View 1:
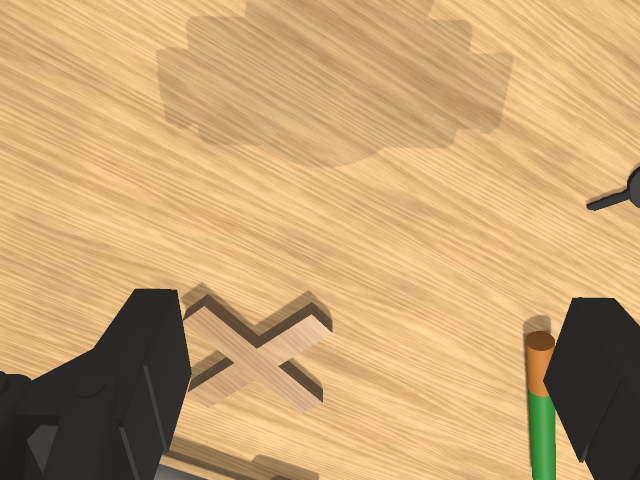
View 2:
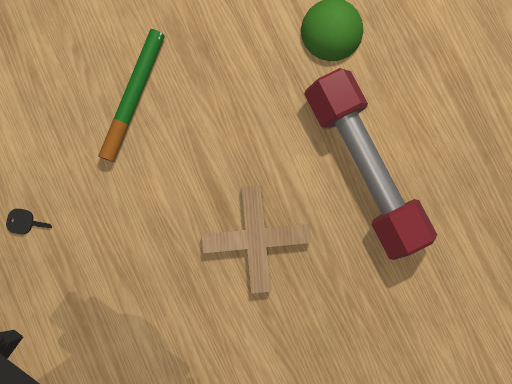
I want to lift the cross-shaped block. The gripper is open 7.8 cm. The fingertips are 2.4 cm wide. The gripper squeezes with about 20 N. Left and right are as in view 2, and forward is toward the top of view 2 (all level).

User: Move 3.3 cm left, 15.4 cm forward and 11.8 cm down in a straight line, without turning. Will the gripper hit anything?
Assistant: No
